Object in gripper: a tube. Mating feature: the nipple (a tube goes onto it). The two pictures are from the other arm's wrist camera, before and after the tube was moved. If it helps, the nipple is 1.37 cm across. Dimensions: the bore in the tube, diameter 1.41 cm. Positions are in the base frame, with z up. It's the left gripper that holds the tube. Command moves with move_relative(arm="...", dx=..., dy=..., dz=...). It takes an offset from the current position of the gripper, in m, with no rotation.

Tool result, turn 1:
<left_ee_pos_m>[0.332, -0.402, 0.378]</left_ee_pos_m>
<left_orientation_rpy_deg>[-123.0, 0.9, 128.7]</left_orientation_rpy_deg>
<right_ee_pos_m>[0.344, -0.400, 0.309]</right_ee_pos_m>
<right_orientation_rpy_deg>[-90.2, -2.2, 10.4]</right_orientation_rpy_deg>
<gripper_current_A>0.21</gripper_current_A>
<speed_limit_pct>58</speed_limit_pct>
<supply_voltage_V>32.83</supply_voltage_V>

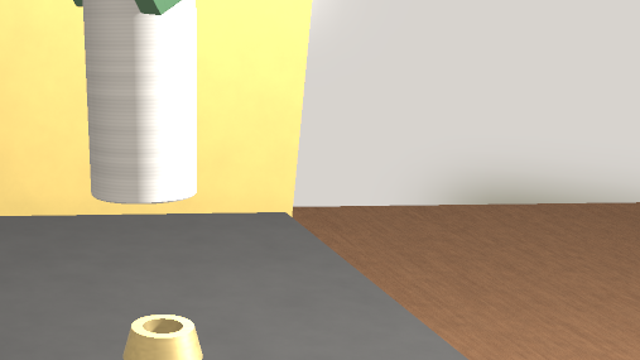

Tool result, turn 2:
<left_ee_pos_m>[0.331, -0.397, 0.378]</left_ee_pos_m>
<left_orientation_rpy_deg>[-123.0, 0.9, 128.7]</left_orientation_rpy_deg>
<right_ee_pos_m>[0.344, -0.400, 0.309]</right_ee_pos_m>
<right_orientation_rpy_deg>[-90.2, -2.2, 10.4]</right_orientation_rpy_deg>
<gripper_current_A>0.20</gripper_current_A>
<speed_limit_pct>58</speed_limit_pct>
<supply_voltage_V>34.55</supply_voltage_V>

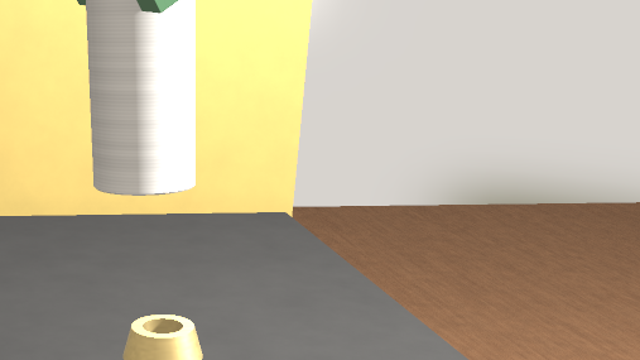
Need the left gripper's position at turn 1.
[0.332, -0.402, 0.378]
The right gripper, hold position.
move_relative(arm="right", dx=0.000, dy=0.000, dz=0.000)
